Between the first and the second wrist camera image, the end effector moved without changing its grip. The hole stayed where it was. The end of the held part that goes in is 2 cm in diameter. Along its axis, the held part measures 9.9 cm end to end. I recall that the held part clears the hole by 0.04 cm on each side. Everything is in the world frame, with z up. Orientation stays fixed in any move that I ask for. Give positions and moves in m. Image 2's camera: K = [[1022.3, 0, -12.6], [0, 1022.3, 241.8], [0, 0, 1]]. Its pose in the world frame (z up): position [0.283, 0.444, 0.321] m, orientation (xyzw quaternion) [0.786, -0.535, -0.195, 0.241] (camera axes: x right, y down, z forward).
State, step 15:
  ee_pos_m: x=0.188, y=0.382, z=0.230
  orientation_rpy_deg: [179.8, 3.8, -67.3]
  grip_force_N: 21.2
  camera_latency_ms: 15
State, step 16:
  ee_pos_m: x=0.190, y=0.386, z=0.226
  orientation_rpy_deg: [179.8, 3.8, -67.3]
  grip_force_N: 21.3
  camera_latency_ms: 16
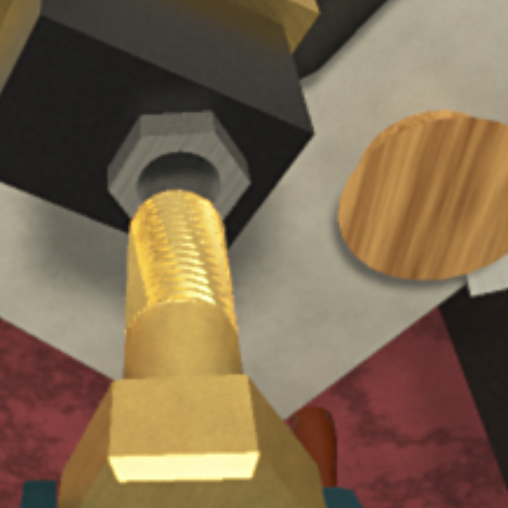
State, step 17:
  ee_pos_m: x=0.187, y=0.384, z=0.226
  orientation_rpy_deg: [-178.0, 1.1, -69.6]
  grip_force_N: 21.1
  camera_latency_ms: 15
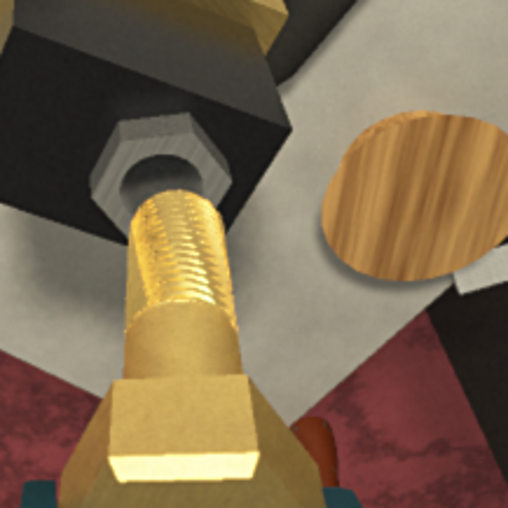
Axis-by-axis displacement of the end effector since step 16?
x=-0.003, y=-0.002, z=0.000
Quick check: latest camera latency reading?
15 ms
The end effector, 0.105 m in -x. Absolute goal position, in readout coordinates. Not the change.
x=0.082, y=0.384, z=0.226
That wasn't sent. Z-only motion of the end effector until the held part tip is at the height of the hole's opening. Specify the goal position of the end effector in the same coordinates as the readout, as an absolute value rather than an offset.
x=0.187, y=0.384, z=0.188
